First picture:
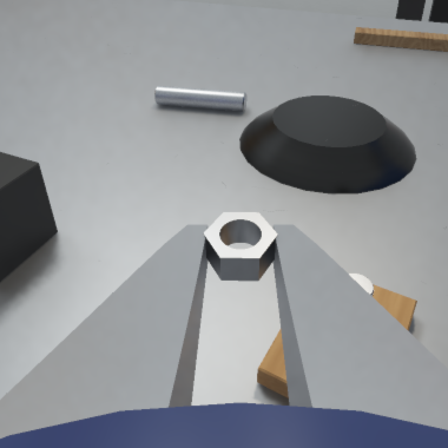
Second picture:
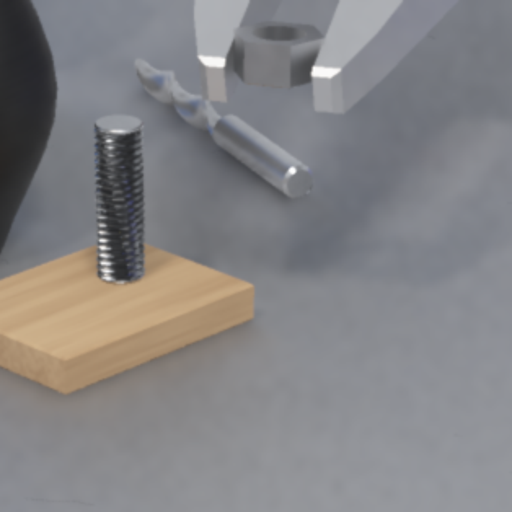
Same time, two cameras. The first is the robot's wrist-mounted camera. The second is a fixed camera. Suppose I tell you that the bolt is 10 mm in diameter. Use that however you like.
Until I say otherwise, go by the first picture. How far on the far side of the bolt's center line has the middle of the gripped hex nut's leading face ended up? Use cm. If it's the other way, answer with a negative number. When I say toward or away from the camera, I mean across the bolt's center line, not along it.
-0.75
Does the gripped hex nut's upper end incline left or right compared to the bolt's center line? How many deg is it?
0 degrees
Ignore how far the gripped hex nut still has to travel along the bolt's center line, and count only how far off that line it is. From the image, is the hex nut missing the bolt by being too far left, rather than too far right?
Yes
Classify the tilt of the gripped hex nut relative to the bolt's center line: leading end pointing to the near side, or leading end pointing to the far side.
far side
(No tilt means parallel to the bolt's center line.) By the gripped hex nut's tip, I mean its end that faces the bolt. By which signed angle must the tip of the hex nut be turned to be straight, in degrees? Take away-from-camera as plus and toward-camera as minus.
-3°
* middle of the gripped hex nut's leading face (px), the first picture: [240, 257]
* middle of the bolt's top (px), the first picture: [356, 285]
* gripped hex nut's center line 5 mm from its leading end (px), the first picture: [240, 243]
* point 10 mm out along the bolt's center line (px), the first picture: [361, 259]
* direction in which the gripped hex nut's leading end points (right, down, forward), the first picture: [0.00, 0.81, 0.59]
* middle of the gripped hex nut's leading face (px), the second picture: [278, 75]
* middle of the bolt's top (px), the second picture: [118, 122]
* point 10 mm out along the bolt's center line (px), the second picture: [117, 74]
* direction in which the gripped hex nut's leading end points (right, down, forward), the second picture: [-0.02, 0.92, 0.38]
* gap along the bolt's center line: 1.23 cm
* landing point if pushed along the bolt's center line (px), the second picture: [278, 135]
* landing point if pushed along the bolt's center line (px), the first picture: [240, 290]
